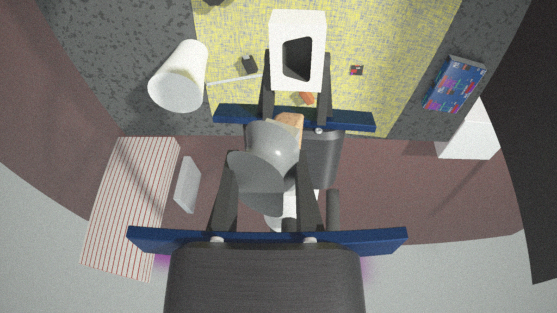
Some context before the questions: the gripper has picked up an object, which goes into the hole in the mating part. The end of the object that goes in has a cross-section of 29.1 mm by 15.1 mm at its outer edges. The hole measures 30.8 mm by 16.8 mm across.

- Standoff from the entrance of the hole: 31.1 mm
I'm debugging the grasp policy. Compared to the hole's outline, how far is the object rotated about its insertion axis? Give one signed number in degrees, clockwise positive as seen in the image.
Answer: 2°
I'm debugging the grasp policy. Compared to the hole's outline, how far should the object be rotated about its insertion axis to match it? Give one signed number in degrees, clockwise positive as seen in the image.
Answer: -2°
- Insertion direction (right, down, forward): [0.09, -0.76, 0.64]
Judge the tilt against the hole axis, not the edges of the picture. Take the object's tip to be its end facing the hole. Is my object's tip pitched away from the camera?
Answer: No.
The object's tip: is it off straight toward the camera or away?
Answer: Toward, by 6°.
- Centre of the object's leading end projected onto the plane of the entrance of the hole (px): [294, 92]
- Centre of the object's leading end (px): [291, 126]
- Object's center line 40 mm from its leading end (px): [258, 187]
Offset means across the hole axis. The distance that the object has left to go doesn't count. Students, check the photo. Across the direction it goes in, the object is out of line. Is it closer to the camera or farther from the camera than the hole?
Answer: Farther
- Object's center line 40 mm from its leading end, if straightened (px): [286, 188]
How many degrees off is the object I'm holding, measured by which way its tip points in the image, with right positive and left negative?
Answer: 19°
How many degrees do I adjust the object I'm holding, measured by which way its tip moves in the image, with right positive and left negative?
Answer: -19°
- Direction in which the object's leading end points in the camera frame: [0.40, -0.76, 0.51]
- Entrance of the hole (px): [296, 59]
